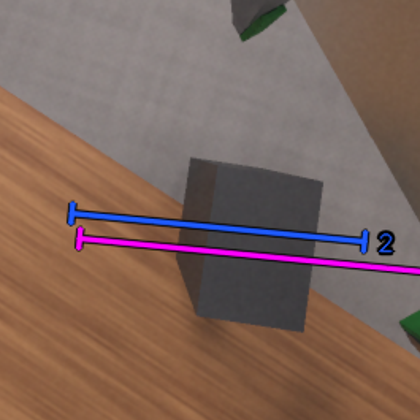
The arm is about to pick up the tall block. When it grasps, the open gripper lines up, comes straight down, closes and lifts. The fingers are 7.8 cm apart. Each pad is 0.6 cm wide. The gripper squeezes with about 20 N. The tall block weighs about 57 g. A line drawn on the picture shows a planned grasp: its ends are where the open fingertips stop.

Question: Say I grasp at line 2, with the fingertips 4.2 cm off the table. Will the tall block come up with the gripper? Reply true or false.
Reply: true
